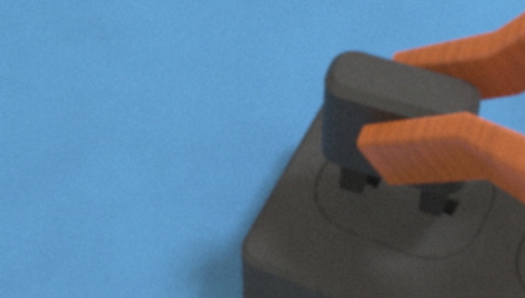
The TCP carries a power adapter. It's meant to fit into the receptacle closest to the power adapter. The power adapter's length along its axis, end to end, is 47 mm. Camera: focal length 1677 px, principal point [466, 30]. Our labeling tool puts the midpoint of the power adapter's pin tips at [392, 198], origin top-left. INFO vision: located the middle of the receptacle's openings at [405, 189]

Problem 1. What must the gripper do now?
Tilt the power adapter's top 2.5 deg towards the camera, pivoting on its tip. Twist it 5.1 deg clockwise, as seen from its top. Move the power adapter 0.0033 m right and 0.0058 m away from the camera. Then slide it straight in.

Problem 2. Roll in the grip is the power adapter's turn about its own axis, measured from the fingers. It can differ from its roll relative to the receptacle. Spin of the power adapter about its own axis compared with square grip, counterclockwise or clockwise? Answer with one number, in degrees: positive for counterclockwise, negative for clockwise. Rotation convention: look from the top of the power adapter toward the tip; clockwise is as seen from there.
0.2

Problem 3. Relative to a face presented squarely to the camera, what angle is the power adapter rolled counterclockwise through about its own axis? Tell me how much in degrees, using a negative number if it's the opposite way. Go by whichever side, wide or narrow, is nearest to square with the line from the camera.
-13.3

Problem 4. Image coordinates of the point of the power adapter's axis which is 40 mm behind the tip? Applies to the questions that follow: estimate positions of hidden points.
[401, 100]

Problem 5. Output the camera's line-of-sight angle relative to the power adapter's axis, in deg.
37.1 deg

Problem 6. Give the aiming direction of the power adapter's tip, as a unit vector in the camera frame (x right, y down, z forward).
[-0.09, 0.68, 0.73]

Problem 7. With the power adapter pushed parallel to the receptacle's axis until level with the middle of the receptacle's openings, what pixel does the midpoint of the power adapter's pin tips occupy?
[391, 206]

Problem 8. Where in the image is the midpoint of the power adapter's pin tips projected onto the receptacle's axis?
[405, 181]
